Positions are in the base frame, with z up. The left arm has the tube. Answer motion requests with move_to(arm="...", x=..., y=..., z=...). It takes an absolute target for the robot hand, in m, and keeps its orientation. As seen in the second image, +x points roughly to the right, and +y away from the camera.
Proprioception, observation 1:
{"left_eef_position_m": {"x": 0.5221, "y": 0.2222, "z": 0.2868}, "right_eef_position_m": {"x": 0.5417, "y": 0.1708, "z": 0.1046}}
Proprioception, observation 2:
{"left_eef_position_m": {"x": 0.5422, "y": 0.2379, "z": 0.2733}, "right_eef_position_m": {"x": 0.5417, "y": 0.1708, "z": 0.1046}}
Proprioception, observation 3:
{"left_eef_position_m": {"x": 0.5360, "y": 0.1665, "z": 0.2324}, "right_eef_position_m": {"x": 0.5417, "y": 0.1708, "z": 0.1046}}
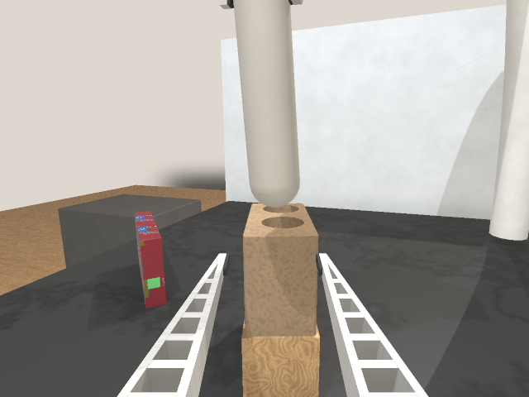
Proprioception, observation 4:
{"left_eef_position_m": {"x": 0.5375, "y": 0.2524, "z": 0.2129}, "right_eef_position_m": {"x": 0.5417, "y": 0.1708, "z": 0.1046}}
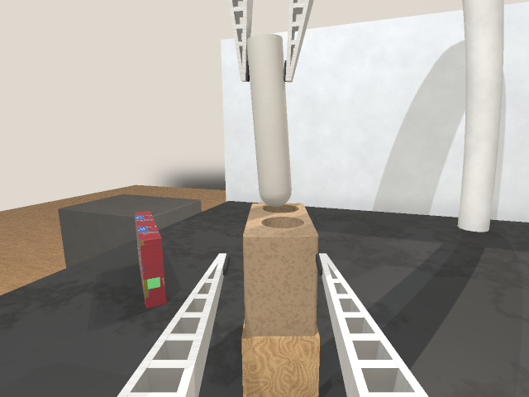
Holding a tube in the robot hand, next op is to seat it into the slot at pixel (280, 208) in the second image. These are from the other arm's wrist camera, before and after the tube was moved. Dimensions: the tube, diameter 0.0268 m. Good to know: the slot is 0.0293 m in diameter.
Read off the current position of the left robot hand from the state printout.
{"x": 0.5375, "y": 0.2524, "z": 0.2129}
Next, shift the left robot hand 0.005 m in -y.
move_to(arm="left", x=0.5375, y=0.2474, z=0.2129)
